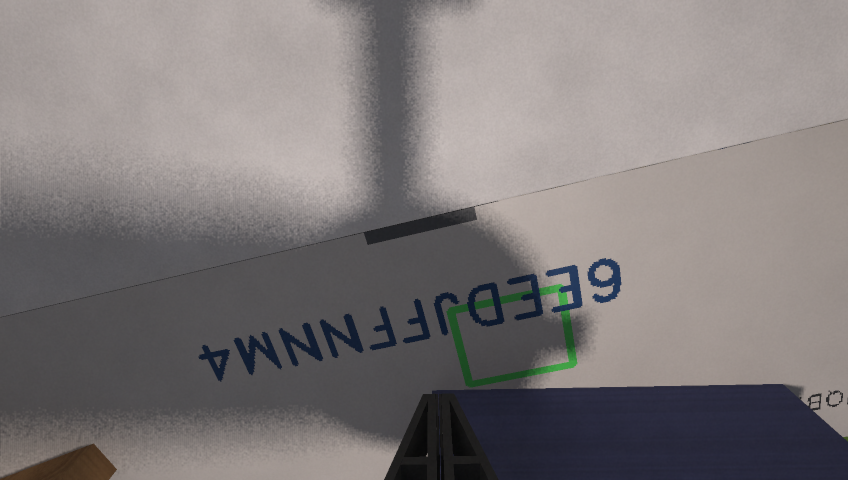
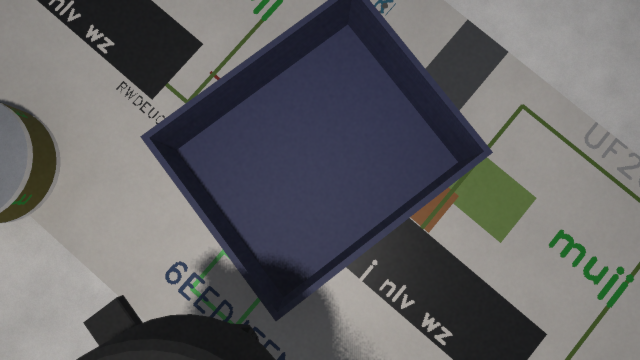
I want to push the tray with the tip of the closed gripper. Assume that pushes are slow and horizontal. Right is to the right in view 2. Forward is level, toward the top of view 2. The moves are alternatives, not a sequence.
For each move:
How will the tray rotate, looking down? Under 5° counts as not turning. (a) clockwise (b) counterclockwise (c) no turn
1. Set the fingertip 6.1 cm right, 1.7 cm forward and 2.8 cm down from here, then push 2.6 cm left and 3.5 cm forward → a
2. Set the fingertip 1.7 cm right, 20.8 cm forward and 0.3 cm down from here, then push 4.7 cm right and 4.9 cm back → a
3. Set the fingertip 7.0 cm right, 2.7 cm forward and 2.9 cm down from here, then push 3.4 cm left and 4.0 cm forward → a
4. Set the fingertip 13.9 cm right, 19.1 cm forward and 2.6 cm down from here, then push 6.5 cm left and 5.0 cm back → c
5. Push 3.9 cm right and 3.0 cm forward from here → b
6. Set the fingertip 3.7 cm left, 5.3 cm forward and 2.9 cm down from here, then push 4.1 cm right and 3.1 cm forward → c
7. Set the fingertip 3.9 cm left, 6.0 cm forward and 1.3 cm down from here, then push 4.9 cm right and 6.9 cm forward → a
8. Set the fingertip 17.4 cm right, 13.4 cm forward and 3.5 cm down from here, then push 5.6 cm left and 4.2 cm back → a
